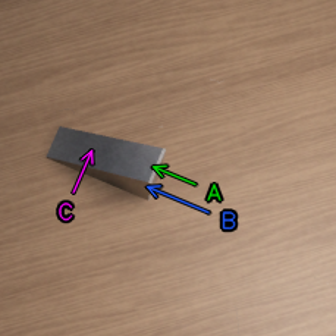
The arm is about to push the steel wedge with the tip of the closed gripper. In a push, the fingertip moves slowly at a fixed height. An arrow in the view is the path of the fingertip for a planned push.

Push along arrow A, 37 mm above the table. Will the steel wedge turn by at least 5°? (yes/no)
no
